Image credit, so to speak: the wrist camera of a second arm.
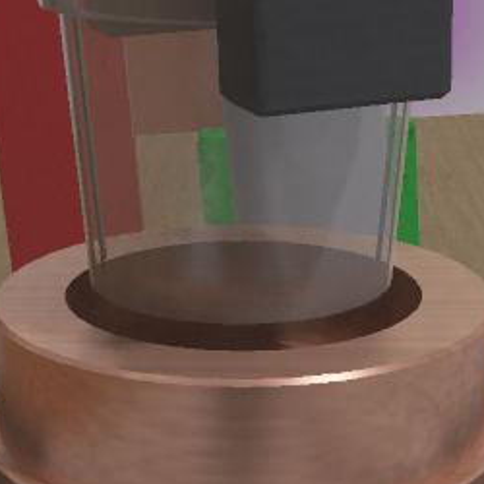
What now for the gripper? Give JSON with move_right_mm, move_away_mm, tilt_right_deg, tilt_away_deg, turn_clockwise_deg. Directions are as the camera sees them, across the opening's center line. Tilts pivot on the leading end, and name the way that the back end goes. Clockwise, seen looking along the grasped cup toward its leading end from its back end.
{"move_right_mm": 0.2, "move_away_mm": -0.8, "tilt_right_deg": 0, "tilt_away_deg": 0, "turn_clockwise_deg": 0}
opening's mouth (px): (243, 289)
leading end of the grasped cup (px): (241, 274)
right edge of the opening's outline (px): (421, 288)
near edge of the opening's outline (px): (244, 351)
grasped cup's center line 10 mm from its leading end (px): (240, 159)
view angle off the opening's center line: 72°
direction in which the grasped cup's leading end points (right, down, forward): [0.00, 0.94, 0.33]
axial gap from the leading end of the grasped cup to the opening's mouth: 1.0 mm
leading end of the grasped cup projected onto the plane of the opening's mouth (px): (241, 286)
